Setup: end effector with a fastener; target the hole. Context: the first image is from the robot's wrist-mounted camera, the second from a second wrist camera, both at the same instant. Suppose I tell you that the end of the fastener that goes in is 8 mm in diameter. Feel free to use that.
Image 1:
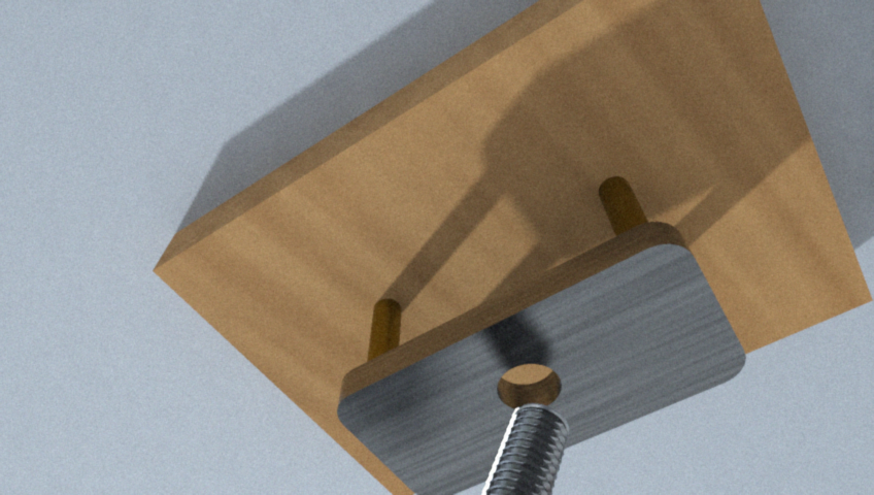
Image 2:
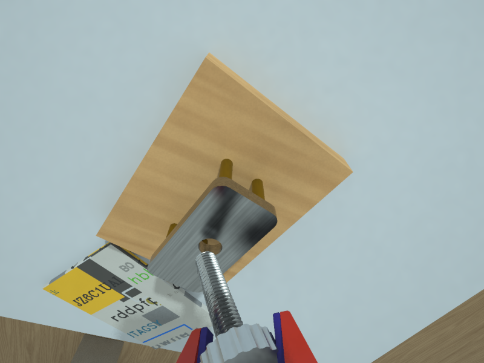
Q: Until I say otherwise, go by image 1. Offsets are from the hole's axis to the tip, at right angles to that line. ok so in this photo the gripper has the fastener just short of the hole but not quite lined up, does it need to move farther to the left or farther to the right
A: farther to the left
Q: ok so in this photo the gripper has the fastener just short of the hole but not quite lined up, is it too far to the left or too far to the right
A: too far to the right
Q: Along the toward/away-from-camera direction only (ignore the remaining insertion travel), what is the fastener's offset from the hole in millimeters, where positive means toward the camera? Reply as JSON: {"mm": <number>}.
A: {"mm": -0.7}
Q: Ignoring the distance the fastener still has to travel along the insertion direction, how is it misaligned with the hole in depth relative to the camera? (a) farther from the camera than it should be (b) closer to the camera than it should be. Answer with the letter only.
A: a
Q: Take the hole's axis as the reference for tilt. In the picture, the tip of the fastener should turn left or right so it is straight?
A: left
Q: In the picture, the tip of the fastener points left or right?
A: right
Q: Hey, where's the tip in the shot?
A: x=541, y=423
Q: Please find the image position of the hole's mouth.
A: x=529, y=388
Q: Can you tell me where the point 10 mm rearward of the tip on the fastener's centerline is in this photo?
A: x=521, y=481
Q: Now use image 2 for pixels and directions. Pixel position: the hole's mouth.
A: x=210, y=247
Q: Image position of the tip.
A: x=205, y=259
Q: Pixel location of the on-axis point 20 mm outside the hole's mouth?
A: x=203, y=294
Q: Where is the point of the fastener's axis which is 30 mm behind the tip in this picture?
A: x=230, y=333
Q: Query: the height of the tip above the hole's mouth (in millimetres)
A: 6.2 mm
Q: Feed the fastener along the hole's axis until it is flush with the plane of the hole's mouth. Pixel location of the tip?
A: x=207, y=246
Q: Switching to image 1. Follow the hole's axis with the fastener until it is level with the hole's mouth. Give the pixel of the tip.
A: x=535, y=390
